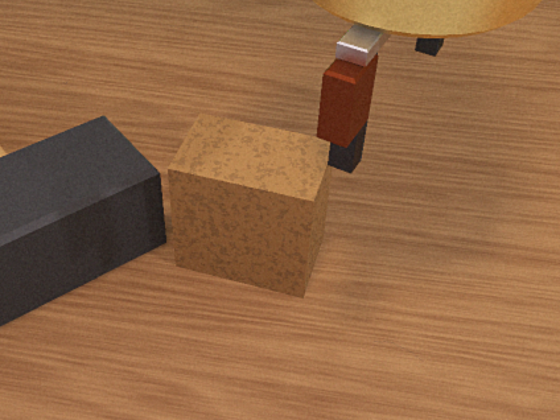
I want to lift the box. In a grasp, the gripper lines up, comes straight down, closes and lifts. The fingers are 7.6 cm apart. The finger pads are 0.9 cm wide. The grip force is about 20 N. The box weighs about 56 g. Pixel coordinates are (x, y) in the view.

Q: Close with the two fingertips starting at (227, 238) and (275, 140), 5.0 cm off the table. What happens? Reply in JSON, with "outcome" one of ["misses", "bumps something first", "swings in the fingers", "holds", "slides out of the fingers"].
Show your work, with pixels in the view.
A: Way in: clear.
The fingers overlap it by 2.0 cm from their tips.
Width at the pads: 4.4 cm
Once gripped, the pads press on it head-on.
Weight: about 56 g
Center of mass: (251, 206), 0.1 cm horizontally from the middle of where it's gripped
The pads can hold that.
Answer: {"outcome": "holds"}
